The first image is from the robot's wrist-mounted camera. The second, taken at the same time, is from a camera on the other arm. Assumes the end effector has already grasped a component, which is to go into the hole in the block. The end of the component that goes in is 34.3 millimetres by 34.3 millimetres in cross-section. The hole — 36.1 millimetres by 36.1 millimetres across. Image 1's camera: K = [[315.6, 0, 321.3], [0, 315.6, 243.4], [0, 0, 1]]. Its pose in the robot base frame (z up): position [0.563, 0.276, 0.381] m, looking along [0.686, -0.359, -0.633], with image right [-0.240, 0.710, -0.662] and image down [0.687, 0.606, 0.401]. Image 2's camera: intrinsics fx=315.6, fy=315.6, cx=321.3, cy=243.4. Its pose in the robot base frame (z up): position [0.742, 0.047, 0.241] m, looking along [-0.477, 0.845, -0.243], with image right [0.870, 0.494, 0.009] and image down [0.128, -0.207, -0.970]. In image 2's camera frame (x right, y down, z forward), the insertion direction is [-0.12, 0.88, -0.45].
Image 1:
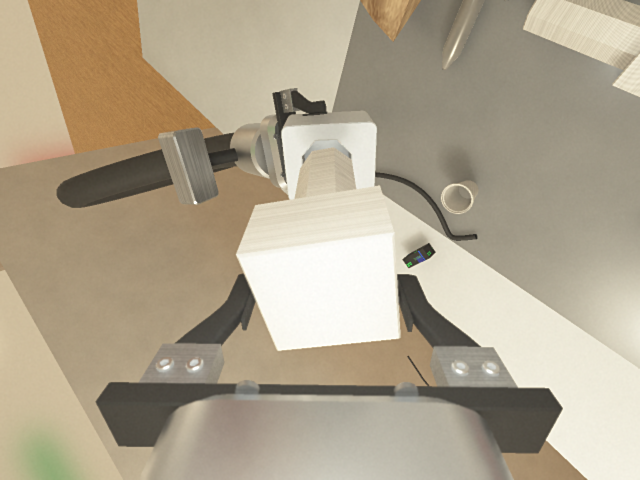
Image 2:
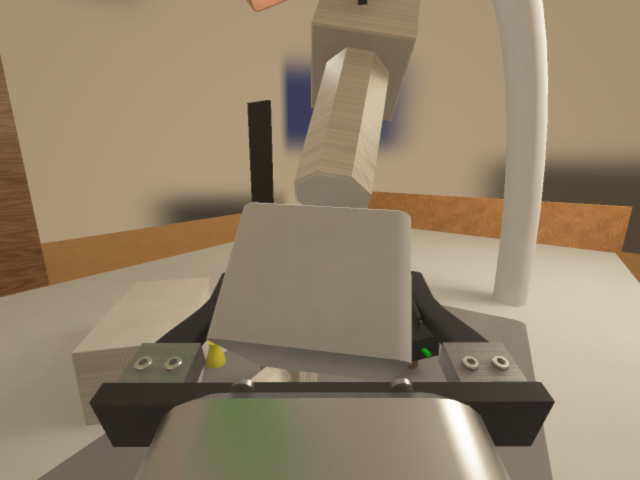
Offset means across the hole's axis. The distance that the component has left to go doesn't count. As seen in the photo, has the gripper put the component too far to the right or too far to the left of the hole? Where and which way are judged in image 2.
It has put it too far to the left.
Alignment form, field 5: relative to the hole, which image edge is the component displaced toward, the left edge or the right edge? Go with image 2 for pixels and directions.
Left edge
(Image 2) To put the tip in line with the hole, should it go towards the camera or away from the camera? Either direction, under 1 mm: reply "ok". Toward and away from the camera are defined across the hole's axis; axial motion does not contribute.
ok
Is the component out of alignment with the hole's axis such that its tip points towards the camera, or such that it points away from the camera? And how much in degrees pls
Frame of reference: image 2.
Away, 2 degrees
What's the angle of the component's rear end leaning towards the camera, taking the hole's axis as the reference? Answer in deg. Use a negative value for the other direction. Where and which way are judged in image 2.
2
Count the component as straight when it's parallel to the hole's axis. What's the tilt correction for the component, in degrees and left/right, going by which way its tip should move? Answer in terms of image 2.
4° right
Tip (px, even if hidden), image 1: [327, 173]
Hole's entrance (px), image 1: [327, 165]
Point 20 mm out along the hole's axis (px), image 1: [327, 174]
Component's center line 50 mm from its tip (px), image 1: [327, 210]
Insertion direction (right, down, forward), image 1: [0.00, -0.53, 0.85]
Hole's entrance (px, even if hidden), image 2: [330, 248]
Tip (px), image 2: [331, 198]
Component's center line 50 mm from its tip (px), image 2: [347, 119]
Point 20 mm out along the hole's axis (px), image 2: [335, 208]
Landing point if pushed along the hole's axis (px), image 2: [324, 247]
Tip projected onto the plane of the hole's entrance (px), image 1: [326, 162]
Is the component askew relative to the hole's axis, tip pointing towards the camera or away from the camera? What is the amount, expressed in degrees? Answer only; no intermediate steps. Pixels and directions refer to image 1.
Towards, 4 degrees
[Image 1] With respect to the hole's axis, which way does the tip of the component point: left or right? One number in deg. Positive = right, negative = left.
1
